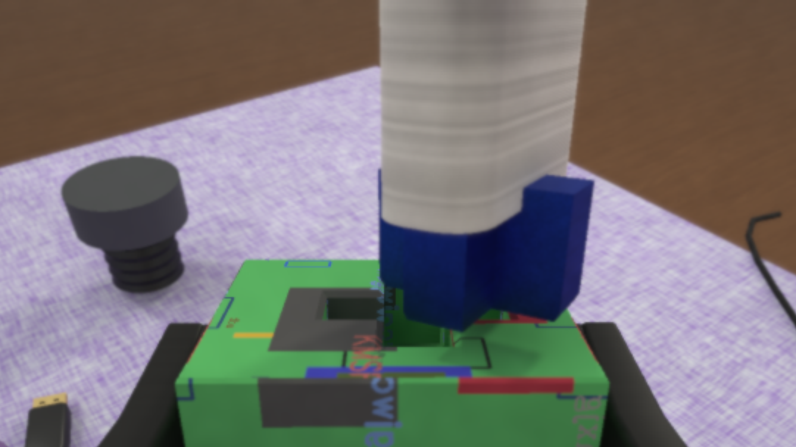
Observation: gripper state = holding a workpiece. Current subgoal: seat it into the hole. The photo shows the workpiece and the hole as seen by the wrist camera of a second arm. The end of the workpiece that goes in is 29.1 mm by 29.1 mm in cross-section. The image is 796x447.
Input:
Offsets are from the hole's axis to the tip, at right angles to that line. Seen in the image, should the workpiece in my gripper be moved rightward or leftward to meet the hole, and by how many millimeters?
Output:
Leftward, 9.6 mm
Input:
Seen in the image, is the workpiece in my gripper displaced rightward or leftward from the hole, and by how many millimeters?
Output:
Rightward, 9.6 mm
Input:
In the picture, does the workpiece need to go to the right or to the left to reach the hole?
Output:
It needs to go to the left.
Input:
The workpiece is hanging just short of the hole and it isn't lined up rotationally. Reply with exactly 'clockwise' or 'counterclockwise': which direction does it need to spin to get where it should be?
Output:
counterclockwise
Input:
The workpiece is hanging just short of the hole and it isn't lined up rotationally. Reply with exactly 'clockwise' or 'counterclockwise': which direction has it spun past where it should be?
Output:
clockwise
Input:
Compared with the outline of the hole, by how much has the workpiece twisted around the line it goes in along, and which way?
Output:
Clockwise, 31°.
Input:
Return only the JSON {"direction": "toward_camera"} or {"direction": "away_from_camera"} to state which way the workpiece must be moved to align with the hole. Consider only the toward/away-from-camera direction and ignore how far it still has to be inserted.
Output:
{"direction": "away_from_camera"}
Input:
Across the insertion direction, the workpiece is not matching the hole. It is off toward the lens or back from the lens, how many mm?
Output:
Toward the lens, 9.5 mm.
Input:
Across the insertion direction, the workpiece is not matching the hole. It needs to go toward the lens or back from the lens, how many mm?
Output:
Back from the lens, 9.5 mm.
